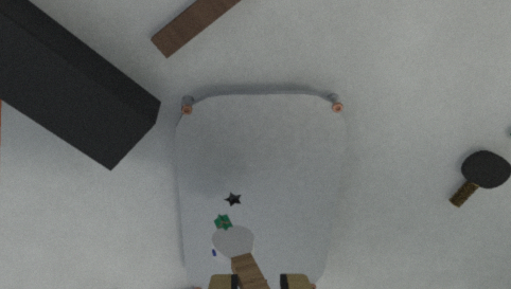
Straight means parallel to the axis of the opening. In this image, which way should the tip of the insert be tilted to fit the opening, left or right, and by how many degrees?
Right, 16.0 degrees

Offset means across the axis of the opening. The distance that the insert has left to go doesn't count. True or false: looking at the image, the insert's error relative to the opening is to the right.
False

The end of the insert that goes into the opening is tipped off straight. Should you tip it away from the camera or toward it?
toward

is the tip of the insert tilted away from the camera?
yes
